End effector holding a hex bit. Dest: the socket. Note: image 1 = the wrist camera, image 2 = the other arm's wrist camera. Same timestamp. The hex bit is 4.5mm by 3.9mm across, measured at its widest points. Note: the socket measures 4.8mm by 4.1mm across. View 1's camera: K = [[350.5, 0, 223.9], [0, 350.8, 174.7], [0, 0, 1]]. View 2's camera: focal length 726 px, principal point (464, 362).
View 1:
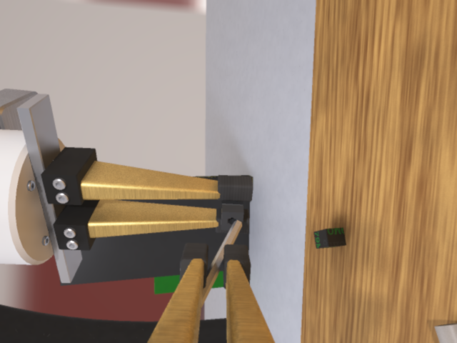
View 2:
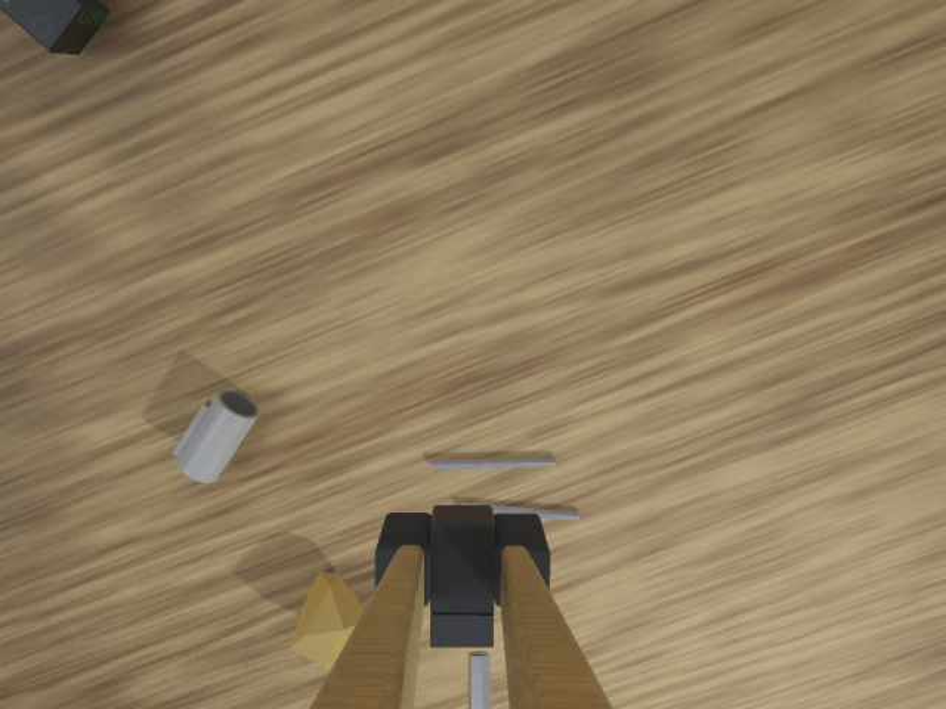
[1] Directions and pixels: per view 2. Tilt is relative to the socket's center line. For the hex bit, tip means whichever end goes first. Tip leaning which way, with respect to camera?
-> Away from the camera.

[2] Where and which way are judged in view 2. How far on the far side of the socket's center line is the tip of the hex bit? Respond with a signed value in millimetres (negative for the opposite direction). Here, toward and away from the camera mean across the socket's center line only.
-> 2.8

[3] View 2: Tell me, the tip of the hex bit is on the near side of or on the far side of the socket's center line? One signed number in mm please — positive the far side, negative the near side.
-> 2.8

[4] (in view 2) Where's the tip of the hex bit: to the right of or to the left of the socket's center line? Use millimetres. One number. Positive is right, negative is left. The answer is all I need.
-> 3.3

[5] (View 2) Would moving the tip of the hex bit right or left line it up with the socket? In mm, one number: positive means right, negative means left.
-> -3.3
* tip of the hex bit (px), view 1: (238, 223)
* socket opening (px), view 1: (232, 221)
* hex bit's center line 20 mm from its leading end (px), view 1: (225, 249)
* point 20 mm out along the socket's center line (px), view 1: (232, 248)
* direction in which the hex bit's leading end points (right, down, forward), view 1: [0.33, -0.45, 0.83]
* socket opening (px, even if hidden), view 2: (462, 632)
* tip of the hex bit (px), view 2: (478, 652)
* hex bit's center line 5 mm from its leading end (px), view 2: (479, 679)
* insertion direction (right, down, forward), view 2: [0.01, -0.99, -0.14]
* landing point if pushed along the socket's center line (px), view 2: (479, 625)
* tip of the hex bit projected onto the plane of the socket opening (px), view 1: (238, 216)
